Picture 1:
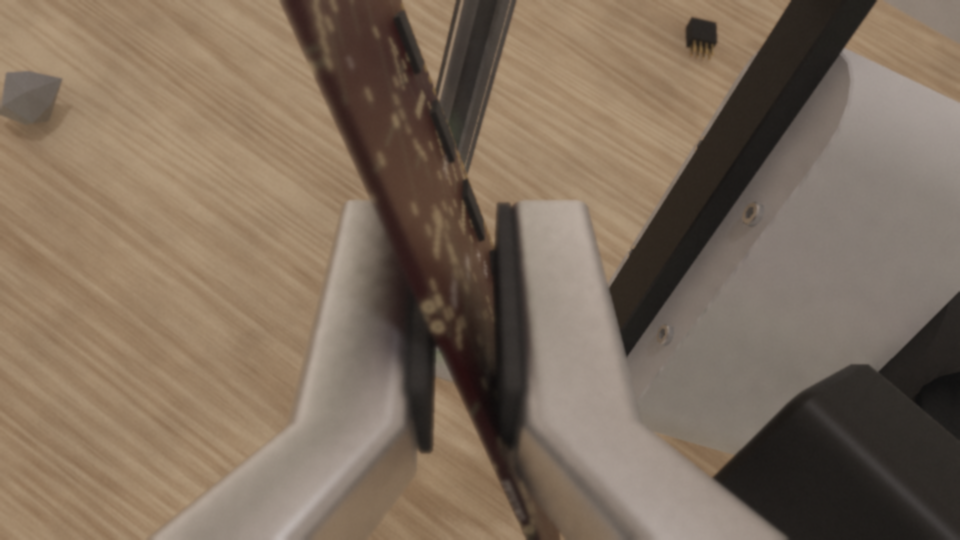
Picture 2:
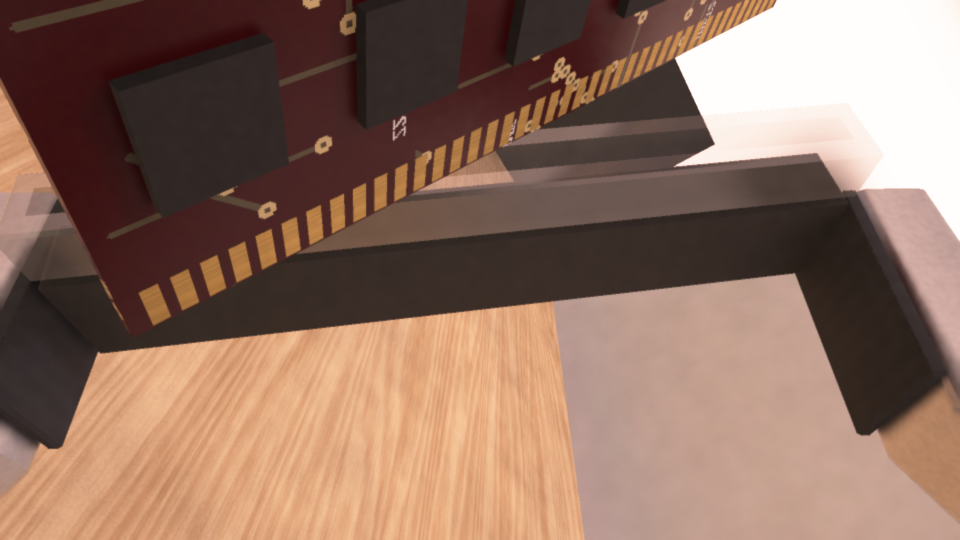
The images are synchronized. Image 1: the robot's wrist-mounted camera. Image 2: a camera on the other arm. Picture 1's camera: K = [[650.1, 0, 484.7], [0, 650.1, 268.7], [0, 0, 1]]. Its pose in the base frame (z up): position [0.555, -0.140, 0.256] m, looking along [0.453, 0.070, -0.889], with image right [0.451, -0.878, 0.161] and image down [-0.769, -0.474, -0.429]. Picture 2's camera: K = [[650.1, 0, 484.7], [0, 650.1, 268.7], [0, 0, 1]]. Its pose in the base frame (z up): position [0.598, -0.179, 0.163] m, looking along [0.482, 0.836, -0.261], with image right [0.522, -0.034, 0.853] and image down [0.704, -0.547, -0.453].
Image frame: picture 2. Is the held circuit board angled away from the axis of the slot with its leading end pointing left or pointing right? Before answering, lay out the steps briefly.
Leading end at [553, 114]
10 mm back along its center line: [578, 21]
If it were straight, that would be at [566, 25]
The difference has a component of 12.6 px right
At about 11.56 px/mm, that's 12.6 / 11.56 = 1.1 mm
Its back end leans asin(1.1 / 10) = 6° that way, so its leading end points left
So: Left
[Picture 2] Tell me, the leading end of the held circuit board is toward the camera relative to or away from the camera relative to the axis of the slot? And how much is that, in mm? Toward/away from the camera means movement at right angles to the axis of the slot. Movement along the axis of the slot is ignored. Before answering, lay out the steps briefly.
Picture 2: leading end at [553, 114], slot at [465, 162]
Picture 1: leading end at [454, 154], slot at [443, 182]
Let g be the gap along the axis, d the offset away from picture 2's camera, and s the offset to the right in picture 2
s ≈ 8.7 mm
In picture 2 it looks 4.6 mm out along the axis: 0.71 g + 0.71 d - 0.06 s = 4.6
In picture 1 it looks 2.0 mm across the axis (right is positive): -0.91 d + 0.41 s = 2.0
Solving: g = 5.5 mm, d = 1.7 mm
So: Away, 1.7 mm
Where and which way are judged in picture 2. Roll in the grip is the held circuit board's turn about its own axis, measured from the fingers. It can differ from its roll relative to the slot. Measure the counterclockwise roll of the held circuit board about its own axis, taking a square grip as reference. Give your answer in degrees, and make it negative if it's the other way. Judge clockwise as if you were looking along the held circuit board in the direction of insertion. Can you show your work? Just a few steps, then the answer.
Across its leading end, its midline runs from [548, 110] to [559, 119]
Square in the fingers, that would run from [550, 109] to [557, 119]
So it's rolled about 20° counterclockwise
So: 20
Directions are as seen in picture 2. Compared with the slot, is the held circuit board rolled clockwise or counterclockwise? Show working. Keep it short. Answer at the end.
Across its leading end, its midline runs from [548, 110] to [559, 119]
Matched to the slot, that would run from [552, 109] to [555, 119]
So it's rolled about 34° counterclockwise
So: Counterclockwise
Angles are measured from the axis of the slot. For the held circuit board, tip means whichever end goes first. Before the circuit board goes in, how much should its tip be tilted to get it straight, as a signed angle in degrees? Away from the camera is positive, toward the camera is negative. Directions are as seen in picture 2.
+4°
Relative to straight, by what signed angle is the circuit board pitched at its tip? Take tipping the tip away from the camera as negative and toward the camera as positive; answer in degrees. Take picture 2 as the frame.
+4°
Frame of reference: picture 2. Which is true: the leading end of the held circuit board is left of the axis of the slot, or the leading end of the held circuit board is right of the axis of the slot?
Right
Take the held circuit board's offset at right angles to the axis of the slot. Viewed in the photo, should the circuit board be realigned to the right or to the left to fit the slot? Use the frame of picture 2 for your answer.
Left
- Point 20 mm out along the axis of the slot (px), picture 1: [442, 235]
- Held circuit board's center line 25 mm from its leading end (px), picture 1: [452, 204]
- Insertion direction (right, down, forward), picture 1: [-0.04, -0.57, 0.82]
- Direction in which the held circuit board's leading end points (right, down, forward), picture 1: [-0.03, -0.45, 0.89]
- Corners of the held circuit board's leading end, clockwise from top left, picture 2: [151, 309], [755, 6], [765, 12], [162, 324]
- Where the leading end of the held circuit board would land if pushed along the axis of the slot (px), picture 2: [548, 155]
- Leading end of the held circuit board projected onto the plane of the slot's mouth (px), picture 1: [454, 141]
